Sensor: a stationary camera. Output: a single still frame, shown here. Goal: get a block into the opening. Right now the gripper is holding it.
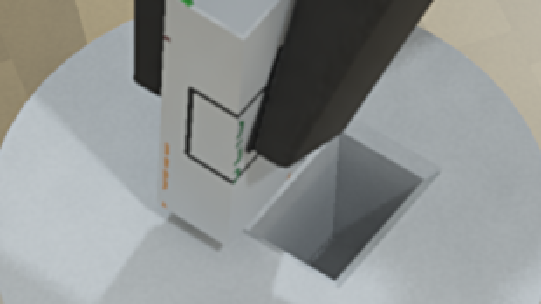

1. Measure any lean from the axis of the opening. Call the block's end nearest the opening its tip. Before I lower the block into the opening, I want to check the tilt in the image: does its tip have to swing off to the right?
Yes
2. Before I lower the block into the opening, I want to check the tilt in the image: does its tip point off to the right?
No
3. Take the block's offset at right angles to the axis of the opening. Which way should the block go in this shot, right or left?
It should go right.
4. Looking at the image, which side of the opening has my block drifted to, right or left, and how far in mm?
Left, 15 mm
